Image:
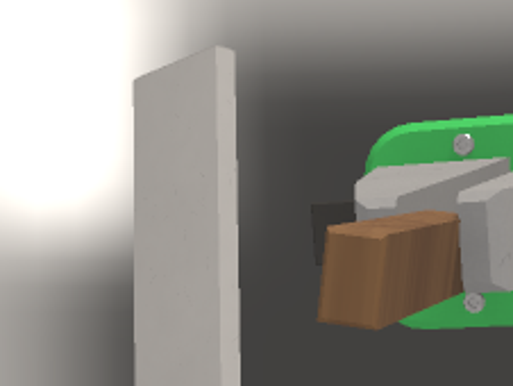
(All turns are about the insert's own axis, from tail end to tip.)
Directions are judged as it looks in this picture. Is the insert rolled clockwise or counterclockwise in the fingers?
Clockwise
